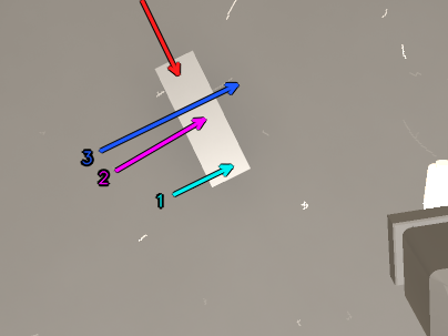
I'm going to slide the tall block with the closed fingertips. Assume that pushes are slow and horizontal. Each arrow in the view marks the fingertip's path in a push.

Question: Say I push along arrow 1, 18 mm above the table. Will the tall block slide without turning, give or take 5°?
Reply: No
